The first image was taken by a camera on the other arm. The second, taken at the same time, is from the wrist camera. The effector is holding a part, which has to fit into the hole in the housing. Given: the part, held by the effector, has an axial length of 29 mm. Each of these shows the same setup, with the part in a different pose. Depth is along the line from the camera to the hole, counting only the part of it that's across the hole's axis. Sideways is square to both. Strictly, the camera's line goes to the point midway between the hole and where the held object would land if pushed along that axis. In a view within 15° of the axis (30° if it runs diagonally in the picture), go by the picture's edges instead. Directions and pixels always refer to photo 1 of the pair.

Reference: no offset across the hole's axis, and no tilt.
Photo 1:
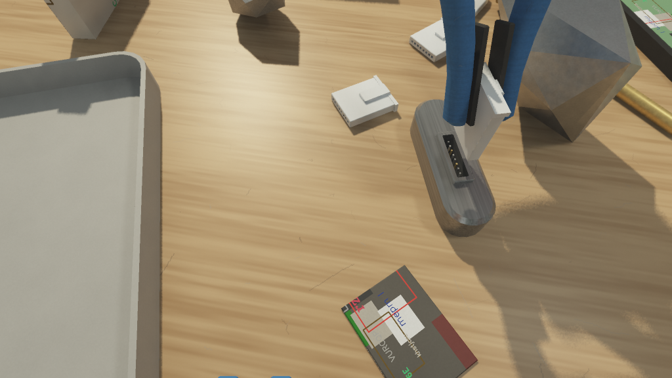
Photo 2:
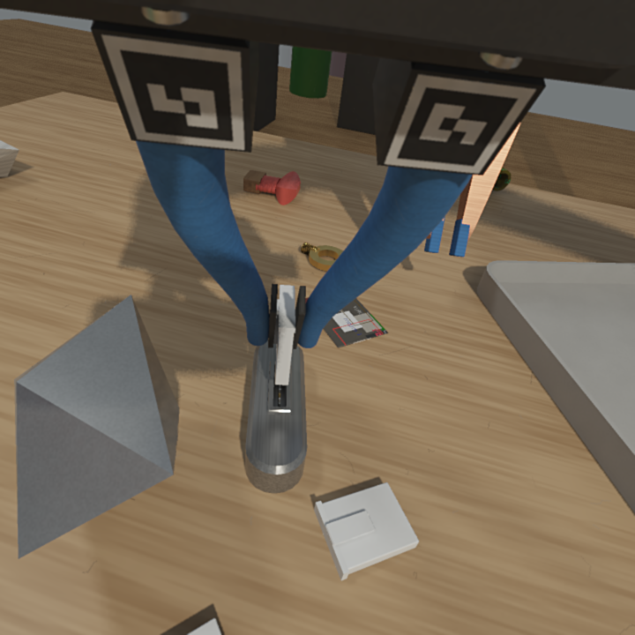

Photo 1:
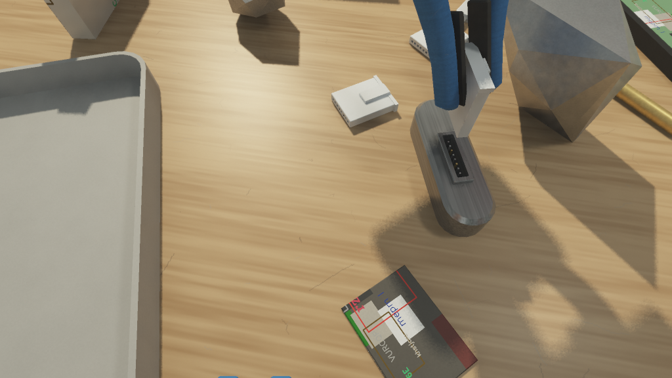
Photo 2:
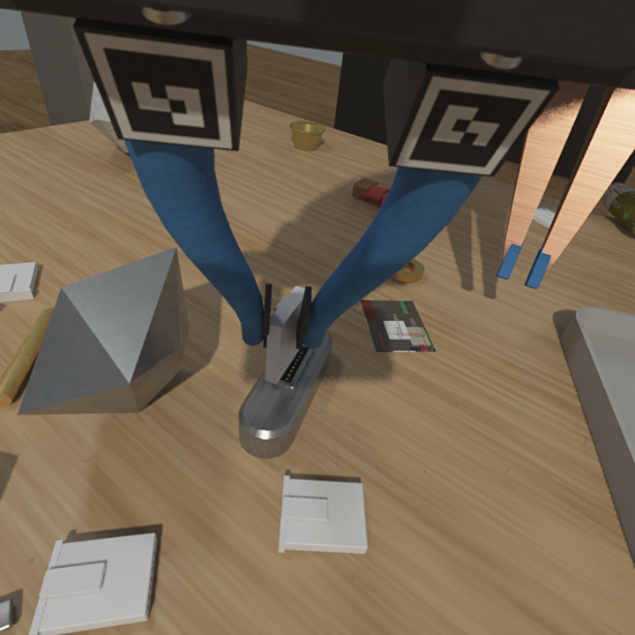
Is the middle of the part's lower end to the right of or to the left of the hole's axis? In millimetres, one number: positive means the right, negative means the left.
-7
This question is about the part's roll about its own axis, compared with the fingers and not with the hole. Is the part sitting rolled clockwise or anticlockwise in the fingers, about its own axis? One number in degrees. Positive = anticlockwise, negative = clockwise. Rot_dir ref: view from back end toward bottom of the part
-25
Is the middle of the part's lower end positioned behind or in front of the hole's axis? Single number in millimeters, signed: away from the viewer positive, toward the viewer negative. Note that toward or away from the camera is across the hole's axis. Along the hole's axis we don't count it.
11
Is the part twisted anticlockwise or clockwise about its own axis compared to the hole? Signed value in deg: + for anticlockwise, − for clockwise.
-3
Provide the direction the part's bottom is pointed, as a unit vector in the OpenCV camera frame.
[0.01, 0.49, 0.87]
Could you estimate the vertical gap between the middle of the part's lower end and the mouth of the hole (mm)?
11 mm

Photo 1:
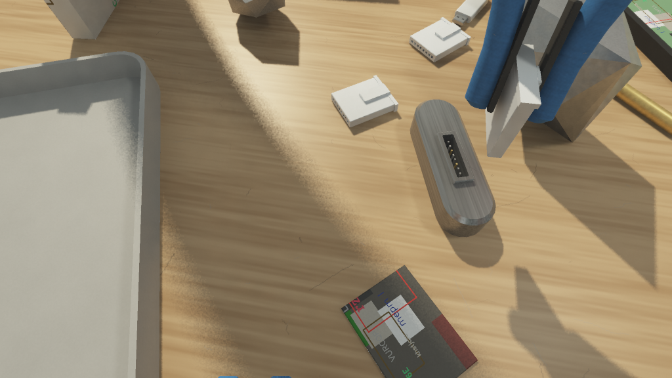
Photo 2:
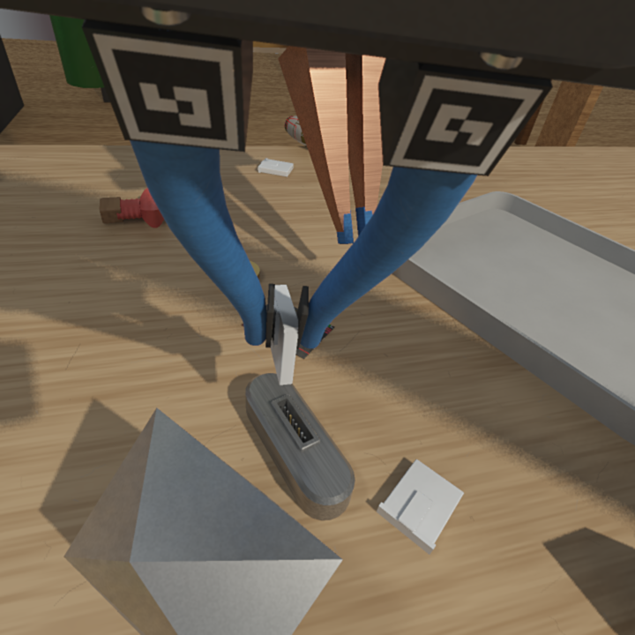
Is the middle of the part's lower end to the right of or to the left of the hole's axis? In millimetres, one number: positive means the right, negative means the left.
8
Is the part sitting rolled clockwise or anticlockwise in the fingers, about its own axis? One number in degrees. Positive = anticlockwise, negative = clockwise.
12
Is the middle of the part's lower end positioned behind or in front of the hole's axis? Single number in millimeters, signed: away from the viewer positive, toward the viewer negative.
-5
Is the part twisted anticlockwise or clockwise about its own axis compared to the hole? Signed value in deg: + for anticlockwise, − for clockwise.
-18
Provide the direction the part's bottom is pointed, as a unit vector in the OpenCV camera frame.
[0.04, 0.47, 0.88]
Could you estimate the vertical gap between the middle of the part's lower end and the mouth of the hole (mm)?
28 mm

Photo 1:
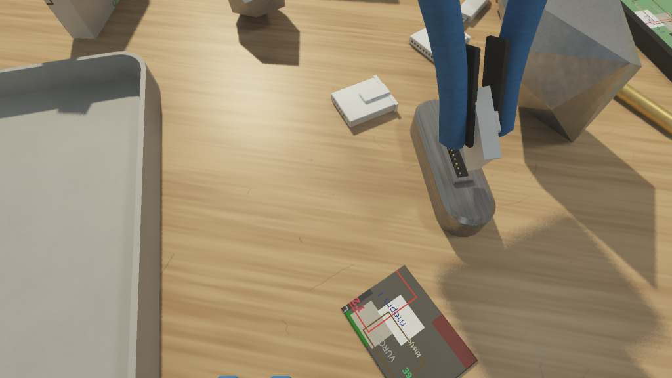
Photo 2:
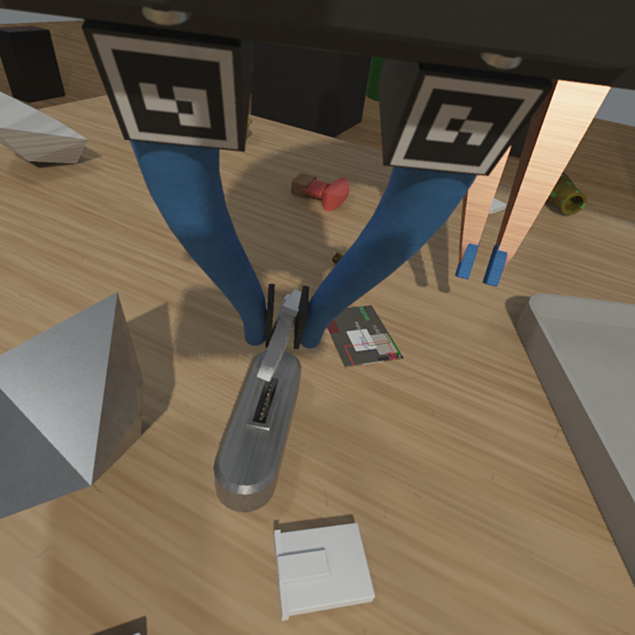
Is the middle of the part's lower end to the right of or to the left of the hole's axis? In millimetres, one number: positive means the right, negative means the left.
3
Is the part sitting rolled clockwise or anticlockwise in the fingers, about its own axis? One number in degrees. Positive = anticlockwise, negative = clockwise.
-12
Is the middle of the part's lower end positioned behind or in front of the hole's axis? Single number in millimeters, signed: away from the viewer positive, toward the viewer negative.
-3
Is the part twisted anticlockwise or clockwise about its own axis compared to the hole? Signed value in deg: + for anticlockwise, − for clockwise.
-4
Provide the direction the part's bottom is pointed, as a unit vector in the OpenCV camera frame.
[0.16, 0.10, 0.98]
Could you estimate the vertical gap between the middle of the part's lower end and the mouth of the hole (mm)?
15 mm

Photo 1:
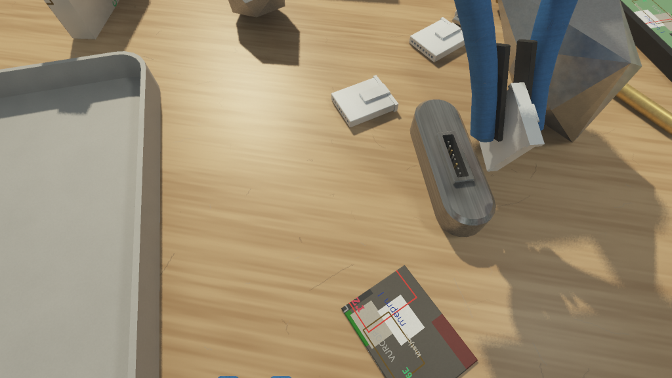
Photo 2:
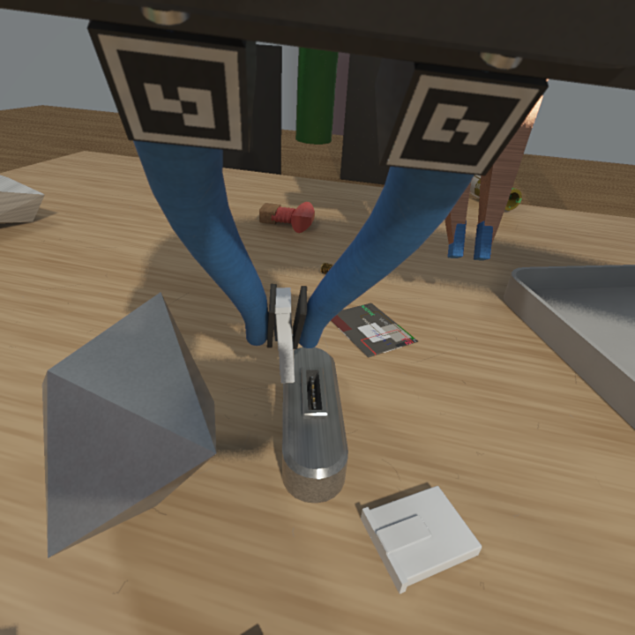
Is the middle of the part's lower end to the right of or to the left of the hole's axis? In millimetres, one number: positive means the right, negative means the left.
9
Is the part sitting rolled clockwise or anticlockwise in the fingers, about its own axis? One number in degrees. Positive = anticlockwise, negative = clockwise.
-1
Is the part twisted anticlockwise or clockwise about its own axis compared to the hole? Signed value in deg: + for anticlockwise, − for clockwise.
0
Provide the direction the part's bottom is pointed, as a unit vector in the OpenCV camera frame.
[-0.10, 0.29, 0.95]
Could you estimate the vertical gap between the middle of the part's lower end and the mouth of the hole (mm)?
8 mm

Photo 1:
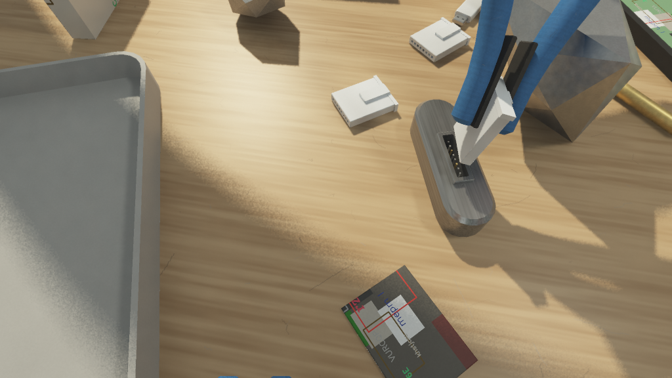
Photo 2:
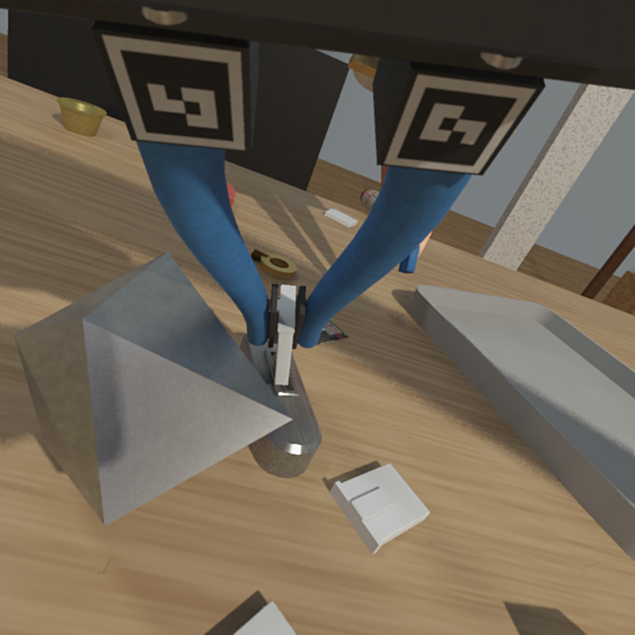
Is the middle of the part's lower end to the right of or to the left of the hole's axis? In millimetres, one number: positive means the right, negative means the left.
0
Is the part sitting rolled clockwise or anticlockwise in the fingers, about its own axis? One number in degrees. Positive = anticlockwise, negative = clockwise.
-2
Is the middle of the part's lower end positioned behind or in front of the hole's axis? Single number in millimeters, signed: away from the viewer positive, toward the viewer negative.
2
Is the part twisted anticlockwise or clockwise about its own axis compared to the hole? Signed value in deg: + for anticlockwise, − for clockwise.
-14
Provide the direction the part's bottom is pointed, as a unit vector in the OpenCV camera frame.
[-0.26, 0.57, 0.78]
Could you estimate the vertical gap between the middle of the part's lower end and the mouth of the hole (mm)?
5 mm
